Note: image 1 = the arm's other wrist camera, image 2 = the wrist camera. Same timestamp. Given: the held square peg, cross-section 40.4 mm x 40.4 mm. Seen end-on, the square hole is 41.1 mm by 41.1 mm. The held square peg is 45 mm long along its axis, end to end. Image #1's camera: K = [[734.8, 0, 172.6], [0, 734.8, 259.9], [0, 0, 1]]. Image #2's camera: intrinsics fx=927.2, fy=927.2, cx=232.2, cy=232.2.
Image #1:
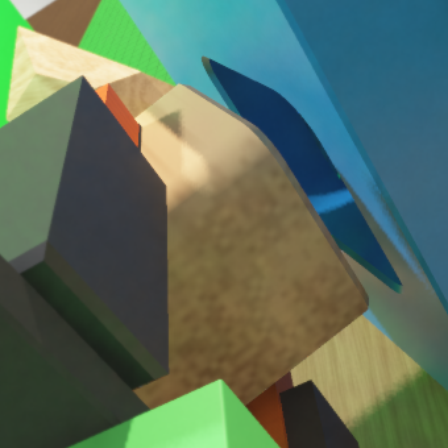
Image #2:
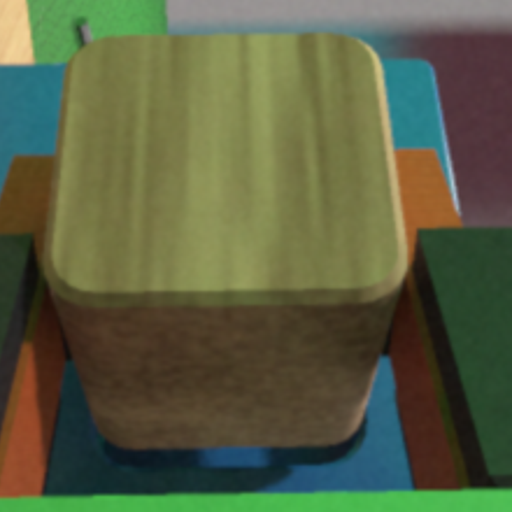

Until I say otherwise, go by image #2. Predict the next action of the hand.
It's lined up and straight, so guide it straight in.
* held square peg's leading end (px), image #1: (274, 188)
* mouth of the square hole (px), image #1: (297, 171)
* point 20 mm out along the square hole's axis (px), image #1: (206, 242)
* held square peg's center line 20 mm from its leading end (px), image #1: (183, 260)
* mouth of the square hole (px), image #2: (227, 341)
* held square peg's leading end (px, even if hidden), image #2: (227, 327)
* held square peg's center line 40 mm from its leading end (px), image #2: (224, 175)
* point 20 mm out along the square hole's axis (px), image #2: (226, 279)
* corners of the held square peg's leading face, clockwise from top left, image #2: (113, 229), (337, 225), (357, 440), (99, 444)
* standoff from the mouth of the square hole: 5.0 mm
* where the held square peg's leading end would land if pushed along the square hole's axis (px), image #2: (227, 341)
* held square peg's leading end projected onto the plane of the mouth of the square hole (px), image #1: (296, 171)
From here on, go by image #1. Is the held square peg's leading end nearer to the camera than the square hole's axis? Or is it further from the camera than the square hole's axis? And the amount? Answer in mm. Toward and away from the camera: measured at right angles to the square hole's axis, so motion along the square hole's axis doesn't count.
0.0 mm
